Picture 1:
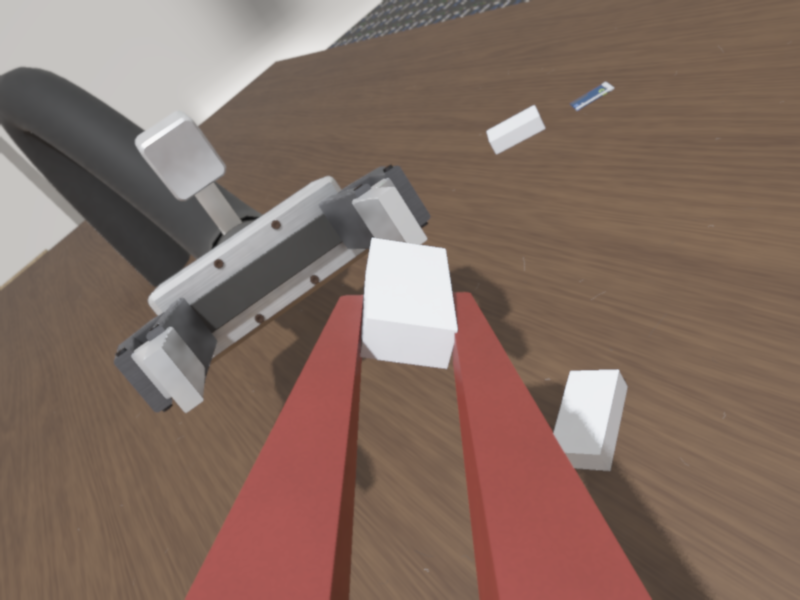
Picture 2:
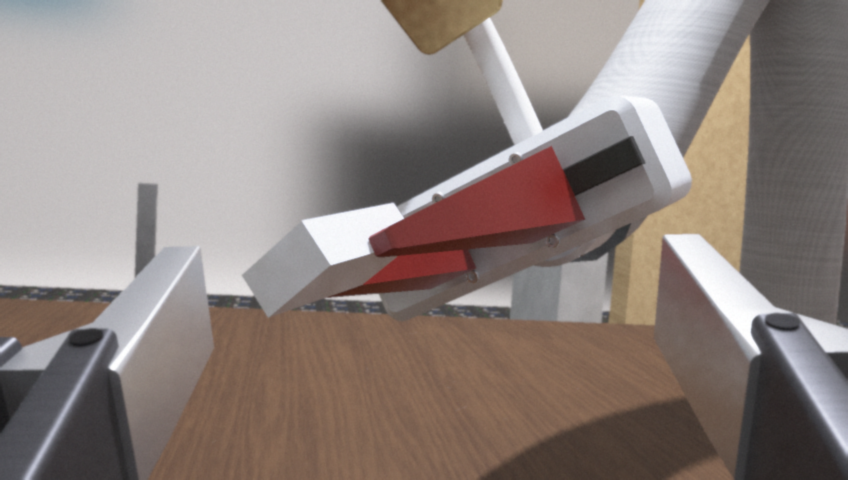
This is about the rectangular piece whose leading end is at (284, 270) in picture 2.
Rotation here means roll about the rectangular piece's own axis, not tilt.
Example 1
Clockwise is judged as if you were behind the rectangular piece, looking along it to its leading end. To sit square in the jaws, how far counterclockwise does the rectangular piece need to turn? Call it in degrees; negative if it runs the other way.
12

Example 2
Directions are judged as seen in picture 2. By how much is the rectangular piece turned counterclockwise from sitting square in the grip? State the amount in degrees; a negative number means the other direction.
12

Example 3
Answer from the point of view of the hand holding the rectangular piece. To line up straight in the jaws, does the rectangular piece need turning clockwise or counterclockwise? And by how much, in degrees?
counterclockwise, 12 deg
